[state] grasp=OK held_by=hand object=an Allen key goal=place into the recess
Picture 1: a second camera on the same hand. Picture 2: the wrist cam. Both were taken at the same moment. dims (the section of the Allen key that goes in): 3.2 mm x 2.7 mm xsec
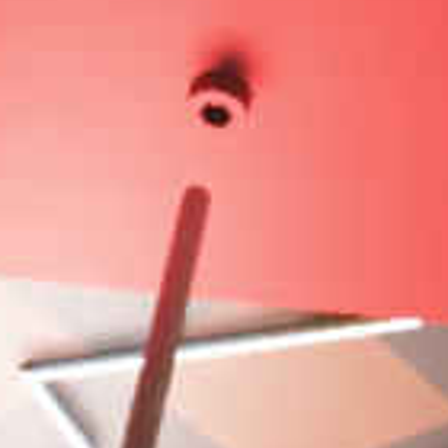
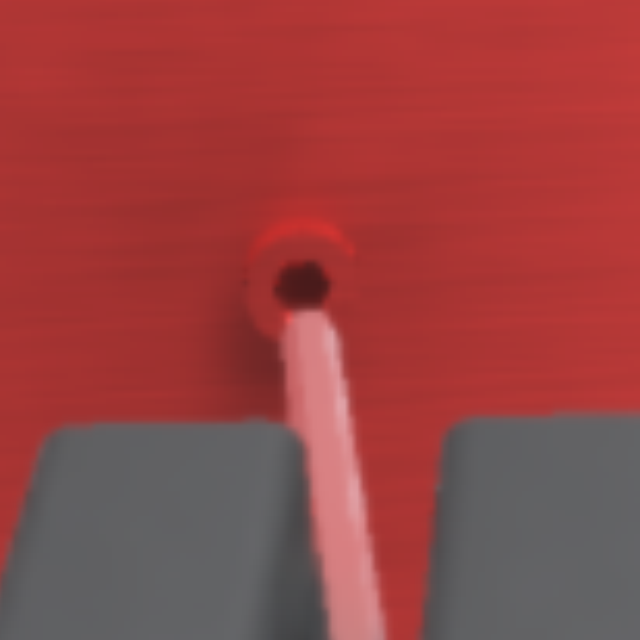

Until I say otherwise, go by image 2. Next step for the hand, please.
It's lined up and straight, so guide it straight in.
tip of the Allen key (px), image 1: (197, 193)
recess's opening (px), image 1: (215, 115)
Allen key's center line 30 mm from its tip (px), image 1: (144, 422)
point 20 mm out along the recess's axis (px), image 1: (184, 246)
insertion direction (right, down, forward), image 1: [0.13, -0.68, 0.72]
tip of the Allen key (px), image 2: (308, 333)
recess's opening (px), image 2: (302, 289)
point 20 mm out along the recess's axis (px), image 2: (313, 373)
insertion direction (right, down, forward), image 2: [-0.18, -0.06, 0.98]
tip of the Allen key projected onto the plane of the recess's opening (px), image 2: (302, 285)
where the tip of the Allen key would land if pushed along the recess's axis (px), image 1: (215, 117)
